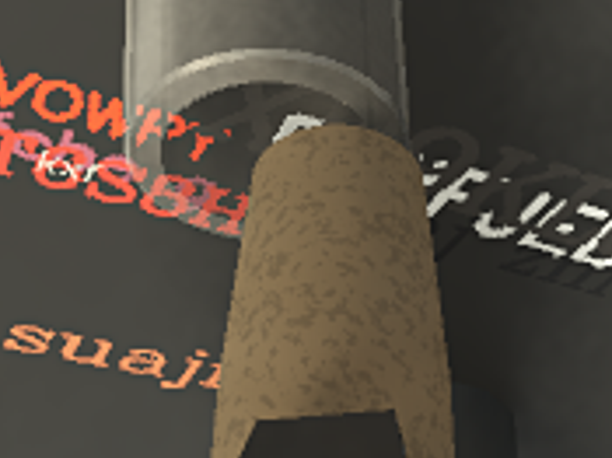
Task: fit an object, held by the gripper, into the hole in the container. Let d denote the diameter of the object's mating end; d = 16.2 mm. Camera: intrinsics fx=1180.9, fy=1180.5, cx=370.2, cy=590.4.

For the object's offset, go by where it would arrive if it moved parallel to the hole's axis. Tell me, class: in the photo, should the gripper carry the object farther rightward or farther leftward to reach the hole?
It should carry it farther leftward.
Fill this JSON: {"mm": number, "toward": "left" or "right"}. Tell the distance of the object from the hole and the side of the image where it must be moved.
{"mm": 5.2, "toward": "left"}
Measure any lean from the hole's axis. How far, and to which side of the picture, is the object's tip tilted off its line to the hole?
3° to the right
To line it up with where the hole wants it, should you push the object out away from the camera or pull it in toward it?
Push out
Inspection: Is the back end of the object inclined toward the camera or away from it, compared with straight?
The back end is inclined 4° toward the camera.
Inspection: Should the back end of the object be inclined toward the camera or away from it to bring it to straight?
The back end should be inclined 4° away from the camera.
